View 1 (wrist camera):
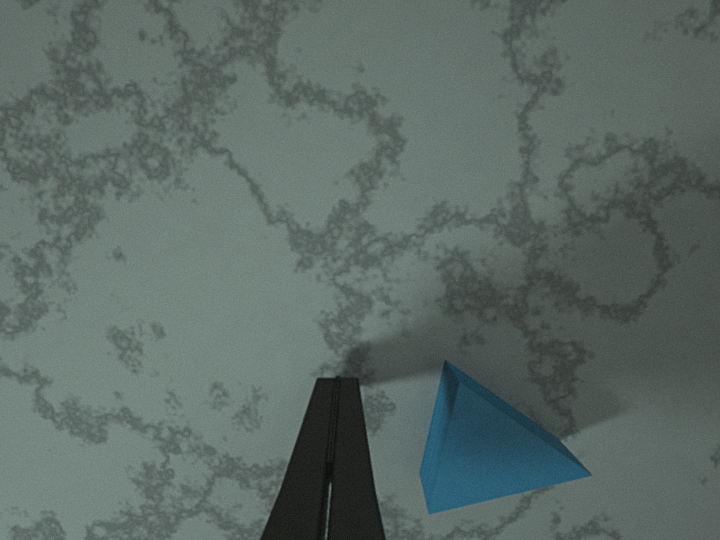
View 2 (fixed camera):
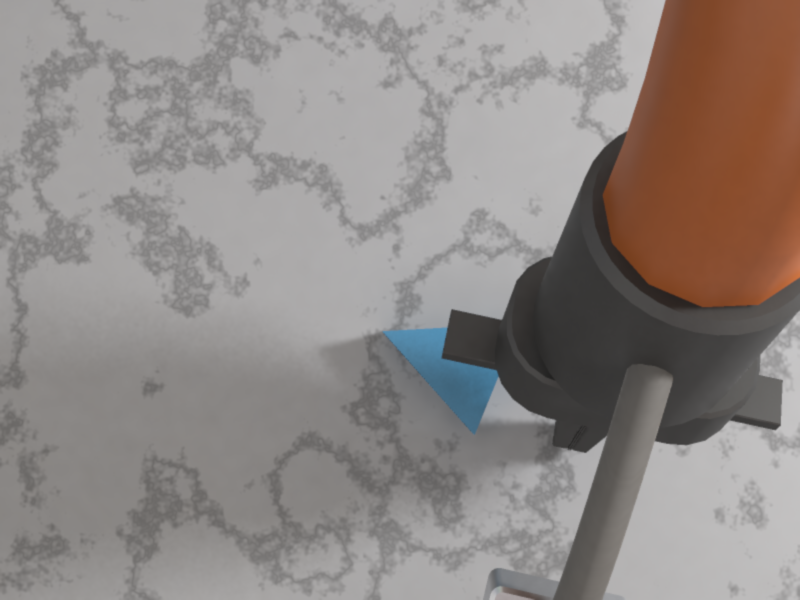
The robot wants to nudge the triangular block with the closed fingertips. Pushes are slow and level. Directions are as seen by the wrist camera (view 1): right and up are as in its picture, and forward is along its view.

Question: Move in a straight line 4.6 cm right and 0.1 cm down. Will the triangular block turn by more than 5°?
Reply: Yes
